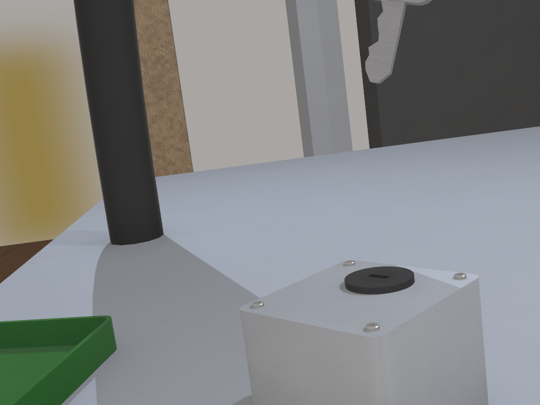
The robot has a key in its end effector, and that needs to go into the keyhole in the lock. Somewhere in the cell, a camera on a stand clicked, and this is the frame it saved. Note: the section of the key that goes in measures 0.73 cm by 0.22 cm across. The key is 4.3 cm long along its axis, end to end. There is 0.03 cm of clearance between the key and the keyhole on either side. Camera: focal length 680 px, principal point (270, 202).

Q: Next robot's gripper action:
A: Tilt the key's back end 17.9 degrees to the left and 4.1 degrees toward the viewer, pivoting on its leading end. Twist it 18.7 degrees clockwise, as seen from its back end. Shift the key 4.6 mm to the left and 44.0 mm away from the viewer. Then guide it straight in.
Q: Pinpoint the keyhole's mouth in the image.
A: (378, 276)
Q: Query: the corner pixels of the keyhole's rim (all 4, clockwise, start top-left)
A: (367, 276), (372, 274), (390, 276), (386, 278)
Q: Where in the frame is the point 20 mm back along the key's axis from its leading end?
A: (391, 6)
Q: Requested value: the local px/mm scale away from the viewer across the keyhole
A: 0.9
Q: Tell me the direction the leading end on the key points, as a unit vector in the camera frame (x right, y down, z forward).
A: [-0.19, 0.97, 0.15]
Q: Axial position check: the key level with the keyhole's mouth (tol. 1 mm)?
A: No
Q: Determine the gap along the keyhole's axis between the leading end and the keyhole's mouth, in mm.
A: 67.2 mm
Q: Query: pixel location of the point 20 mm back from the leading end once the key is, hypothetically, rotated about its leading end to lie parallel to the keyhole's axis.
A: (367, 5)
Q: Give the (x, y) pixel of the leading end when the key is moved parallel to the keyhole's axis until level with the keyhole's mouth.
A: (398, 321)
